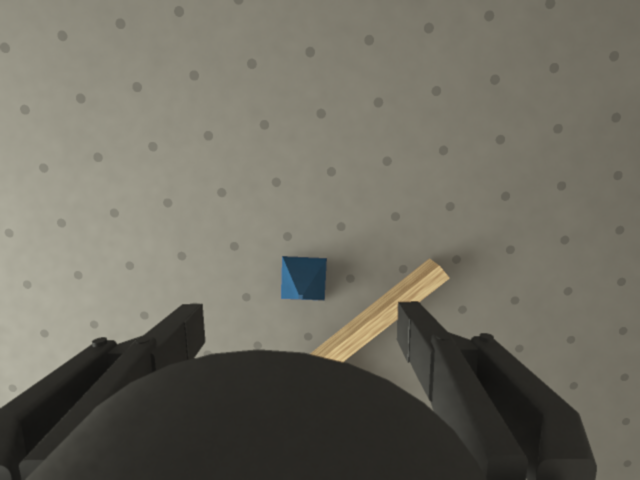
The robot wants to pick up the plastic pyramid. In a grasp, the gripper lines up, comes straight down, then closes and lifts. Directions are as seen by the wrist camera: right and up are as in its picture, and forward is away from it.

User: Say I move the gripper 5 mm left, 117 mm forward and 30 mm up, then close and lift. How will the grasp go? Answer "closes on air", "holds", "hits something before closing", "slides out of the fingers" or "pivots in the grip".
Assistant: closes on air
